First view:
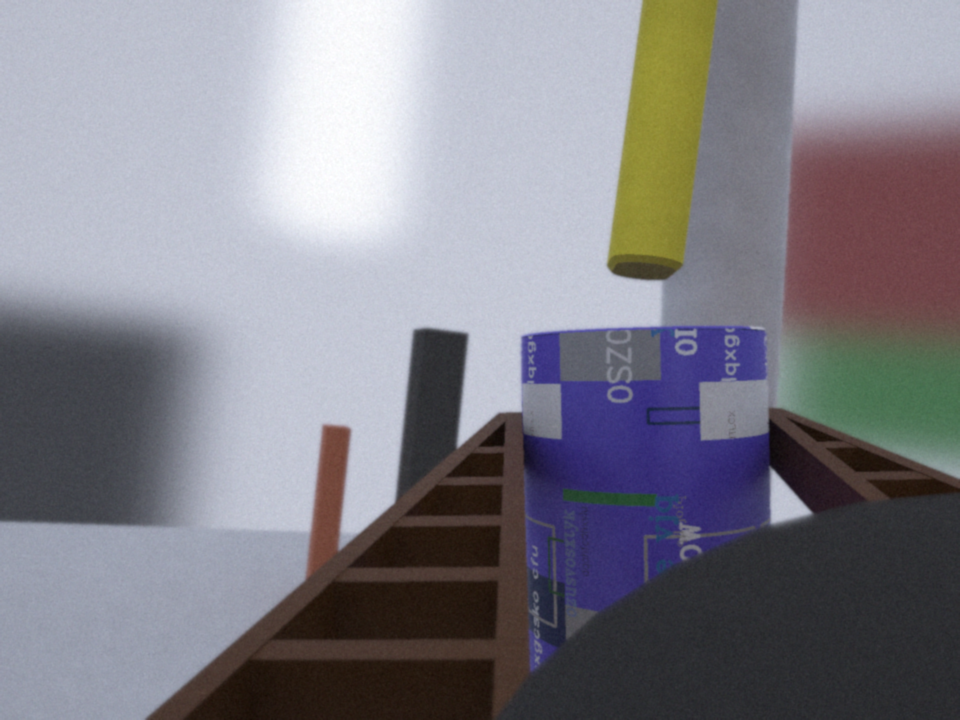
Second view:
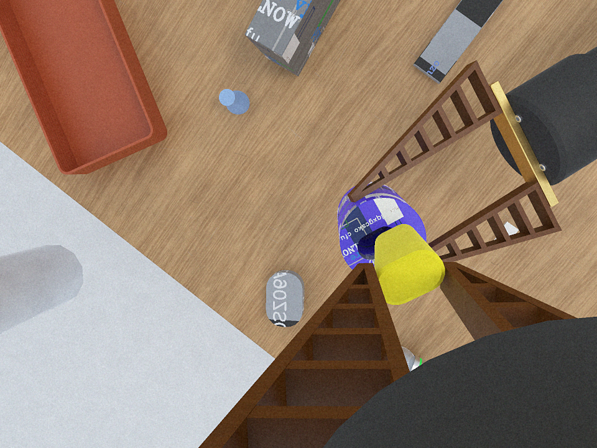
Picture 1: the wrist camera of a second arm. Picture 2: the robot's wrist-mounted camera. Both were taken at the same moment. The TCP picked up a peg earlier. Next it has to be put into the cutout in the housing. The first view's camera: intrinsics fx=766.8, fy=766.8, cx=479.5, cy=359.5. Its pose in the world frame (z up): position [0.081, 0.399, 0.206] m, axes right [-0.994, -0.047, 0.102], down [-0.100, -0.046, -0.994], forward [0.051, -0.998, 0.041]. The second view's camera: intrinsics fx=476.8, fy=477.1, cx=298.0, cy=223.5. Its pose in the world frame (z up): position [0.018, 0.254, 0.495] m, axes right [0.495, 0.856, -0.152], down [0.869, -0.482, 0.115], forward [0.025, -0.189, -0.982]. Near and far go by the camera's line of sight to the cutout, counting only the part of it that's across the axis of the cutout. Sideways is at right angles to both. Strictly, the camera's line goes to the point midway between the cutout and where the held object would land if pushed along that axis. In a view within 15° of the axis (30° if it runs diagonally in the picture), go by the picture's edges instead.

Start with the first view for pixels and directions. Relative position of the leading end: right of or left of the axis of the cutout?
right
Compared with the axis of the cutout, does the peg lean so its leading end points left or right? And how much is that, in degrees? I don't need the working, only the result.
left, 9°
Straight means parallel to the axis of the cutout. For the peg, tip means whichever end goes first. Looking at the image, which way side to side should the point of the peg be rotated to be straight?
Right
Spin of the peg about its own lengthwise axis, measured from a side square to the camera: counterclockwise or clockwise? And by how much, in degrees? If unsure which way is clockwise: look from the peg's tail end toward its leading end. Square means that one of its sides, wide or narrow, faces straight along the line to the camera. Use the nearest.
counterclockwise, 6°
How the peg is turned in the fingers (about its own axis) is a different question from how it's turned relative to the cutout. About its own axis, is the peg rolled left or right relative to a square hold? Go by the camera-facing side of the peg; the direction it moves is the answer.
right
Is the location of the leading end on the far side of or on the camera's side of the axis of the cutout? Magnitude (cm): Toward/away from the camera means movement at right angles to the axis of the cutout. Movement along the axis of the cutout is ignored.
camera's side, 0.93 cm
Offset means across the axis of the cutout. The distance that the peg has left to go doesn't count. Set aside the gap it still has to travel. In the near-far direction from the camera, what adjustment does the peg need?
Move it farther from the camera.
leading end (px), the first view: (642, 271)
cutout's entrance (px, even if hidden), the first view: (637, 333)
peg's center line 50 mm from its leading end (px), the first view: (675, 25)
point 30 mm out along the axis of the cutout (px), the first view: (633, 191)
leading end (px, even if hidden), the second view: (395, 240)
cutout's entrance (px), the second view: (377, 243)
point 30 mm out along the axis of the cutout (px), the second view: (383, 257)
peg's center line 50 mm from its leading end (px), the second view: (400, 252)
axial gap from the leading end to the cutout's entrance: 1.18 cm
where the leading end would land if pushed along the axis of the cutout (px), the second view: (392, 235)
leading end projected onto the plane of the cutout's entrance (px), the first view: (643, 331)
